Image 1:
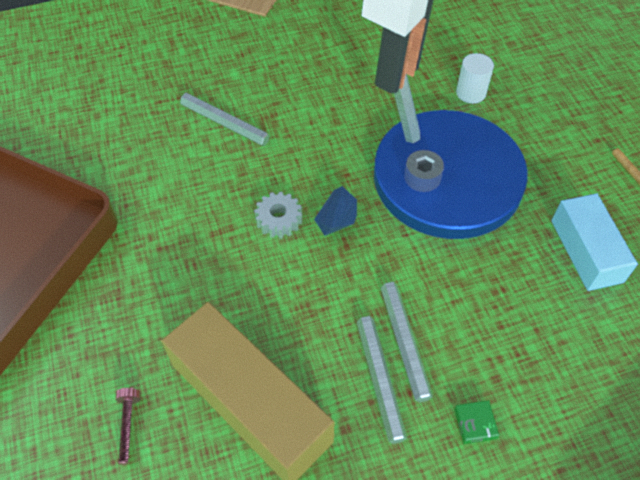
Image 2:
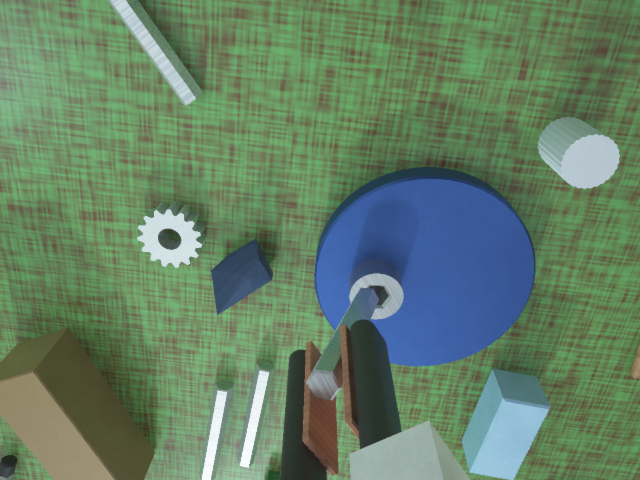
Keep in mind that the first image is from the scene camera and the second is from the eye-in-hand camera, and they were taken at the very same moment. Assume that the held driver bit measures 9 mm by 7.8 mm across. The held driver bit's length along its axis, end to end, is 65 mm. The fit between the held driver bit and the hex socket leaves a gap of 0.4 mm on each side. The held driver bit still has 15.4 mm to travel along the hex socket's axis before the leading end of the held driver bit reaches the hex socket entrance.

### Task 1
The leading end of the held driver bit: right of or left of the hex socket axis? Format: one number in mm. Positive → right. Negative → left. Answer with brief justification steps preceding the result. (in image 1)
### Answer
Leading end at (413, 137), hex socket at (425, 164)
Gap along the axis ≈ 15.4 mm
Pushed straight in, it lands at (410, 155)
Its miss has a component of 16.0 px left
Scale that way ≈ 1.76 px/mm
Offset = 16.0 / 1.76 = 9.1 mm
=> -9.1
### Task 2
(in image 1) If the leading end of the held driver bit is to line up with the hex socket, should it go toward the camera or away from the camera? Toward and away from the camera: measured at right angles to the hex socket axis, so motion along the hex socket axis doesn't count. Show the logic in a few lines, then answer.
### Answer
Image 1: leading end at (413, 137), hex socket at (425, 164)
Image 2: leading end at (366, 297), hex socket at (376, 296)
Let g be the gap along the axis, d the offset away from image 1's camera, and s the offset to the right in image 1
s ≈ -9.1 mm
In image 1 it looks 13.3 mm out along the axis: 0.64 g + 0.77 d + 0.01 s = 13.3
In image 2 it looks 0.1 mm out along the axis: 0.53 g - 0.61 d + 0.58 s = 0.1
Solving: g = 15.4 mm, d = 4.6 mm
=> toward
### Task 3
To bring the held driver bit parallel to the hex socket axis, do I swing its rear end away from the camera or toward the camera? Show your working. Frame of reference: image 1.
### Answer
Leading end at (413, 137)
30 mm back along its center line: (403, 97)
If it were straight, that would be at (419, 99)
The difference has a component of 1.8 px away from the camera
At about 1.39 px/mm, that's 1.8 / 1.39 = 1.3 mm
Its rear end leans asin(1.3 / 30) = 2° that way, so its leading end points toward the camera
=> toward
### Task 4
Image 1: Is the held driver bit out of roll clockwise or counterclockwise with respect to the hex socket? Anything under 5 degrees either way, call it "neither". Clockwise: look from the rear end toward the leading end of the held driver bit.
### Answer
neither
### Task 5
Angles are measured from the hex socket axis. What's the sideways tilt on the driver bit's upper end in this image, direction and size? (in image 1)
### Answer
Left, 17°
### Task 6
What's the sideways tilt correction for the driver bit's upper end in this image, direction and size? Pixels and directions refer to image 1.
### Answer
Right, 17°
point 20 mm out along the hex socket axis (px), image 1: (429, 141)
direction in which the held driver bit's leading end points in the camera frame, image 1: [0.27, 0.61, 0.75]
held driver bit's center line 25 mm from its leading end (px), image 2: (353, 324)
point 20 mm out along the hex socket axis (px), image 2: (379, 326)
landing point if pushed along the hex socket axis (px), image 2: (365, 276)
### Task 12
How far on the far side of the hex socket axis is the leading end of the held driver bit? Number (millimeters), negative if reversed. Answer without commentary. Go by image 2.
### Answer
-9.5
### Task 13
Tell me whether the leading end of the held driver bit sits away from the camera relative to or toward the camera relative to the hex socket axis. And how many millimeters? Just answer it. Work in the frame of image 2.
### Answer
toward, 9.5 mm
